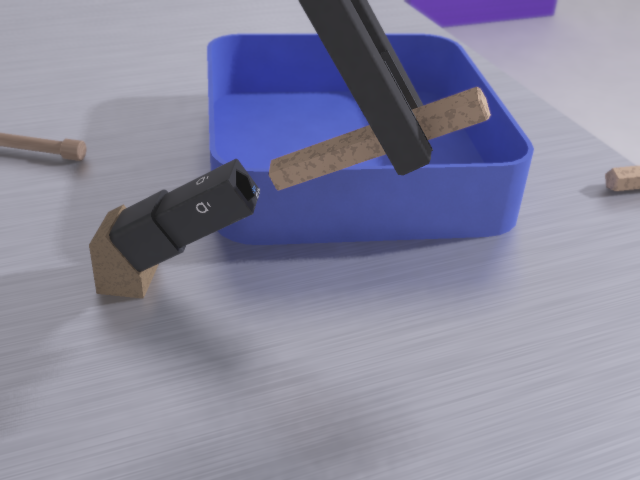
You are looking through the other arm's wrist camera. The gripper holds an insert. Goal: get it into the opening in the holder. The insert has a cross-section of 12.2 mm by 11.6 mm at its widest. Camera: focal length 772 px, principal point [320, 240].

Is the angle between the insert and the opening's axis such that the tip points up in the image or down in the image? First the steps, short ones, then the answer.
Tip at [275, 176]
50 mm back along its center line: [396, 134]
If it were straight, that would be at [392, 119]
The difference has a component of 15.0 px down in the image
At about 2.84 px/mm, that's 15.0 / 2.84 = 5.3 mm
Its rear end leans asin(5.3 / 50) = 6° that way, so its tip points up in the image
Final answer: Up
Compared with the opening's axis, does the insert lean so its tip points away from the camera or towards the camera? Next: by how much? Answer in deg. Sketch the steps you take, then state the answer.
Tip at [275, 176]
50 mm back along its center line: [396, 134]
If it were straight, that would be at [392, 119]
The difference has a component of 1.3 px towards the camera
At about 0.65 px/mm, that's 1.3 / 0.65 = 2.0 mm
Its rear end leans asin(2.0 / 50) = 2° that way, so its tip points away from the camera
Final answer: 2° away
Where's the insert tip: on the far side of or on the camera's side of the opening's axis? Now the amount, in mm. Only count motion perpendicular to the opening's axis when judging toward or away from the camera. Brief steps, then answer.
Tip at [275, 176], opening at [245, 185]
Gap along the axis ≈ 12.6 mm
Pushed straight in, it lands at [248, 189]
Its miss has a component of 0.8 px away from the camera
Scale that way ≈ 1.09 px/mm
Offset = 0.8 / 1.09 = 0.7 mm
Final answer: 0.7 mm to the far side
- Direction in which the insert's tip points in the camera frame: [-0.88, 0.26, 0.39]
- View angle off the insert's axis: 65°
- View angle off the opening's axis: 65°
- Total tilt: 7°
